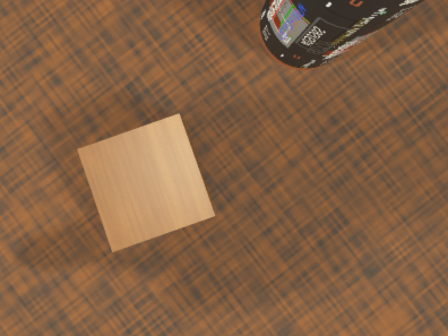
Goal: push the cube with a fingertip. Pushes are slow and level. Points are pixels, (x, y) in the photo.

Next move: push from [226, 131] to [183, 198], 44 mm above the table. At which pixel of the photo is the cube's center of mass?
[152, 177]

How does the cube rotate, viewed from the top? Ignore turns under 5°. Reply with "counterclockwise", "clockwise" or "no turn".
clockwise
